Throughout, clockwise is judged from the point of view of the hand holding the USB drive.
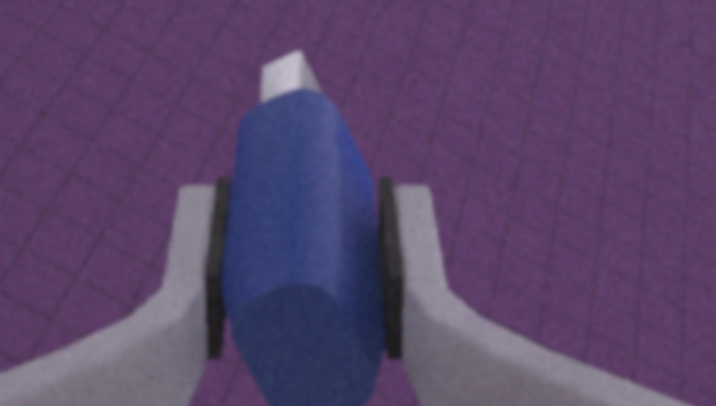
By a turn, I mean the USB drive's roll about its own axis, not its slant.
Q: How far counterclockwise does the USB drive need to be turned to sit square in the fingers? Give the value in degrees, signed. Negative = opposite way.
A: -26
